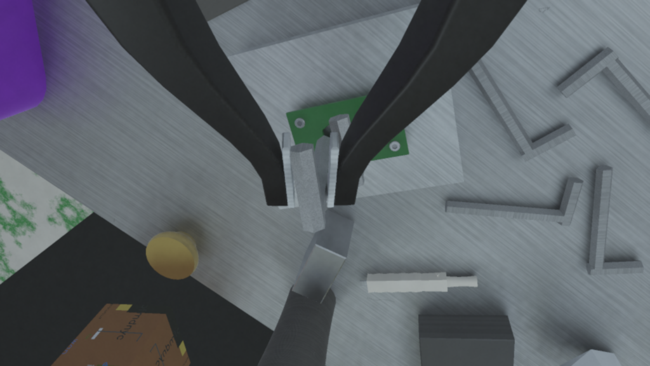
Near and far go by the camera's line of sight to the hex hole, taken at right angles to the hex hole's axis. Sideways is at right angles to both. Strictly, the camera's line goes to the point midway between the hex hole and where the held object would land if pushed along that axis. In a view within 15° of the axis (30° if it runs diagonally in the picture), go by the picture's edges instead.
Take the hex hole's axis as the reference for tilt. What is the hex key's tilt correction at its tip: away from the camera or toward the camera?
The tip needs 3° toward the camera.

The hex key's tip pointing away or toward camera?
away

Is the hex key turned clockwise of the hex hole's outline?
Yes.

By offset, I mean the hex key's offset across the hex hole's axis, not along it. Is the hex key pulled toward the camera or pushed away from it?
pulled

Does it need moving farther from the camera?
Yes.

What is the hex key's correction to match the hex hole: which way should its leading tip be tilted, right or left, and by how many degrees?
Right, 5 degrees

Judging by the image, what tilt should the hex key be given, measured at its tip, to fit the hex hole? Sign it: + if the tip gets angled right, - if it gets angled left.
5°
